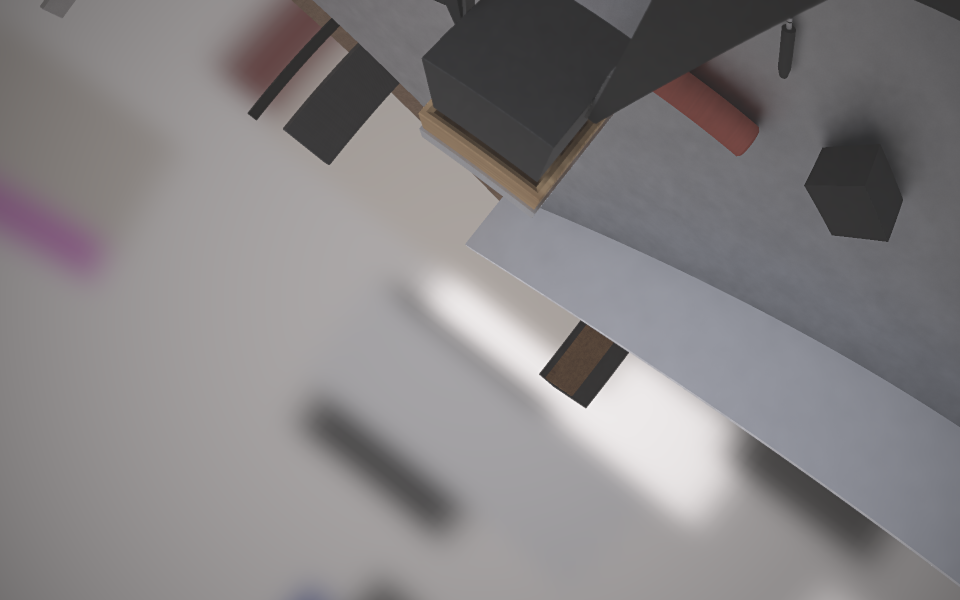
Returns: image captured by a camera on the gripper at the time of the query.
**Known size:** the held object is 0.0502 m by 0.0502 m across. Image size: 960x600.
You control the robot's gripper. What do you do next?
It's lined up and straight, so push it straight in.
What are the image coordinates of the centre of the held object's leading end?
(523, 97)
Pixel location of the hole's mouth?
(523, 100)
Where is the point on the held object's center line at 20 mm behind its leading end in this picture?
(528, 74)
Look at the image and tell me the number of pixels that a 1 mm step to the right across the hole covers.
2.5
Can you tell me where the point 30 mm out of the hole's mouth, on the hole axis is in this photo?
(531, 65)
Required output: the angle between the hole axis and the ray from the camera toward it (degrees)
25.7 deg
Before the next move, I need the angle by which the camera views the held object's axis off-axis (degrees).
26.1 deg
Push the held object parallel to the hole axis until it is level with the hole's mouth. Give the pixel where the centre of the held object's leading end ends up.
(522, 101)
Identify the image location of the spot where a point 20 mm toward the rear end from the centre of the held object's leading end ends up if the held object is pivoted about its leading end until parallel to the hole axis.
(528, 74)
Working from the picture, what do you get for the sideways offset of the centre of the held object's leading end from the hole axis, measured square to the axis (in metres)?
0.0005 m
